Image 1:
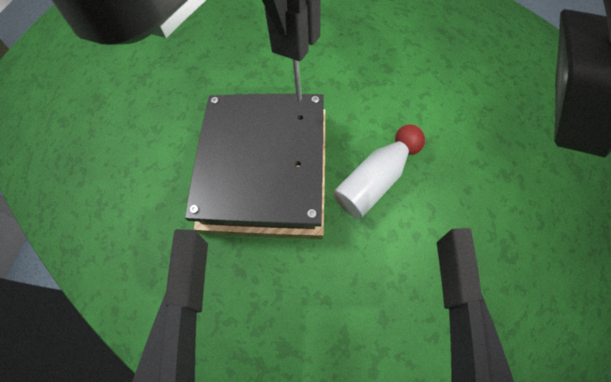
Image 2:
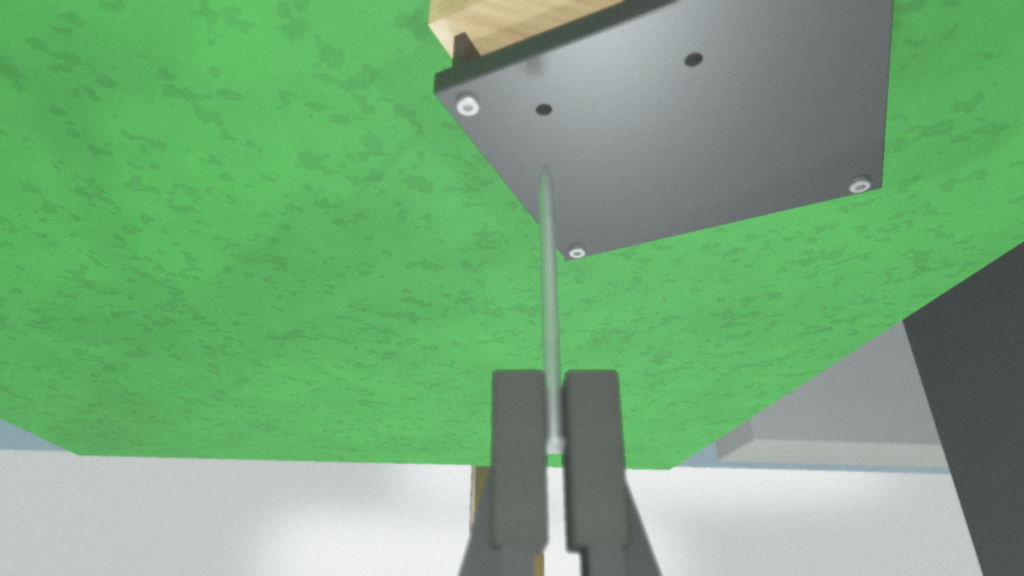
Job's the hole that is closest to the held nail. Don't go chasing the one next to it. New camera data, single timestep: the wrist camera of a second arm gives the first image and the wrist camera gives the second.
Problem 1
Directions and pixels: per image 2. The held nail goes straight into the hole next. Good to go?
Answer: Yes. It's lined up and straight, so guide it straight in.
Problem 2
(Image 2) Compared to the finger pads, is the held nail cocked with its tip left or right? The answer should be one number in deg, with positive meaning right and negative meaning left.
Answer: 0
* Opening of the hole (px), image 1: (300, 117)
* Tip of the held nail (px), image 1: (299, 103)
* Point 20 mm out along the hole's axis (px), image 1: (299, 98)
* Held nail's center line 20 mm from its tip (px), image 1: (297, 81)
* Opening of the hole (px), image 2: (543, 109)
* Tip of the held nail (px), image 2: (545, 163)
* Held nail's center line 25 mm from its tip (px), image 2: (548, 268)
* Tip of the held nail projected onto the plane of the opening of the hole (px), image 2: (544, 110)
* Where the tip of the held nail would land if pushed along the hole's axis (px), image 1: (300, 117)
